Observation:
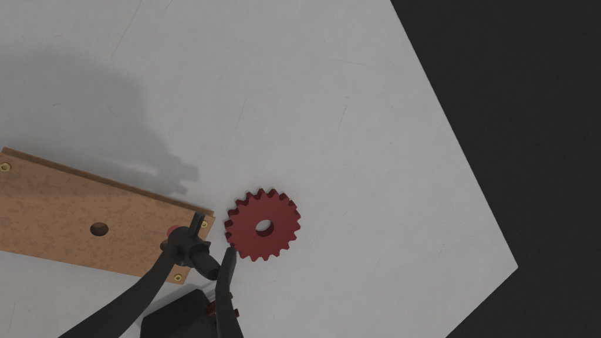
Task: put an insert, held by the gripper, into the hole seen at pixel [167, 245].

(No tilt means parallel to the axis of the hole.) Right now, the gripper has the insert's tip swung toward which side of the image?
Left

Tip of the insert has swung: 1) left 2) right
1

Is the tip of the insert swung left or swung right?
It's swung left.

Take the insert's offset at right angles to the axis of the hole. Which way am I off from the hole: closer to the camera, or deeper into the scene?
Closer to the camera.

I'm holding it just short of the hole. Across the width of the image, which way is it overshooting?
To the right.
